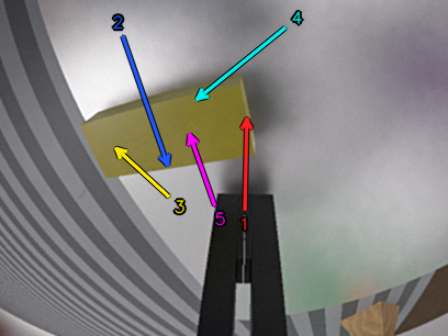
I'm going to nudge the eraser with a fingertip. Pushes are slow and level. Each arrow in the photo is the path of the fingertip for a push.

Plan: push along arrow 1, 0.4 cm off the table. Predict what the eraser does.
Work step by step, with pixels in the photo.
The push goes from (244, 209) to (246, 119).
In the photo, it goes mostly up.
The center of mass is at (164, 130).
The push's line passes right of the center of mass.
Pushing up, right of the center of mass, turns it counterclockwise.
Answer: It slides, and turns counterclockwise by about 30° (seen from above).
